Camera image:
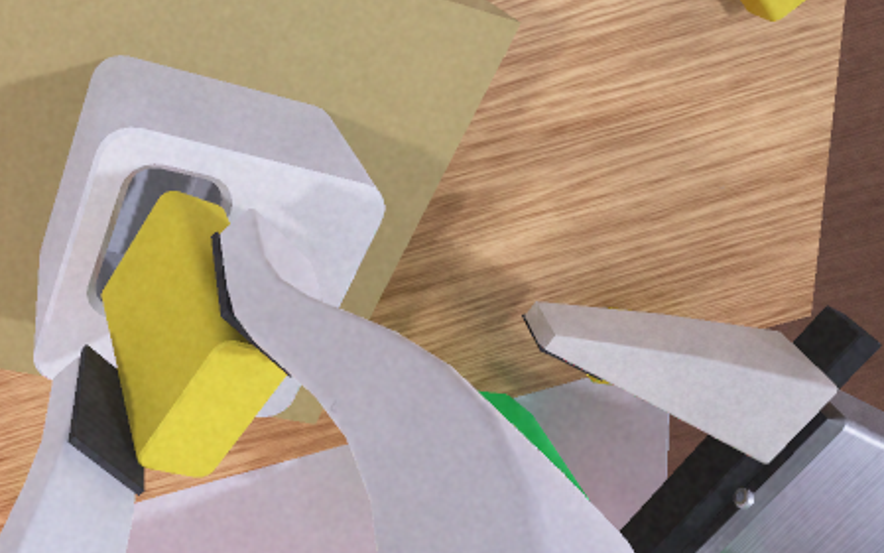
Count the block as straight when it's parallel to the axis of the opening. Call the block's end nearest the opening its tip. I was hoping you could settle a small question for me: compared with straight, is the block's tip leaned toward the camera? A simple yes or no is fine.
Yes
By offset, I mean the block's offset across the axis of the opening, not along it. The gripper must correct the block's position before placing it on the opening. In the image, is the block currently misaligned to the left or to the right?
To the right
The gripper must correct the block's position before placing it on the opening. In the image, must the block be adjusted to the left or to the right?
To the left
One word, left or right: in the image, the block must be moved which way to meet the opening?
left
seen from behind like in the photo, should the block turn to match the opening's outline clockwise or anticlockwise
anticlockwise
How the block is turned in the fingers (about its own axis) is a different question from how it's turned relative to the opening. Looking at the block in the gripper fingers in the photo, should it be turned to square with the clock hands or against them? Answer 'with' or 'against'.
with
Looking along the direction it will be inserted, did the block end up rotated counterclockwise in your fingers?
Yes
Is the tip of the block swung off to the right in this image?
No.
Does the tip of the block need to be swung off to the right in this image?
Yes.
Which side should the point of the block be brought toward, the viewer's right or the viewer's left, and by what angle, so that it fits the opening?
The viewer's right, 5.5°
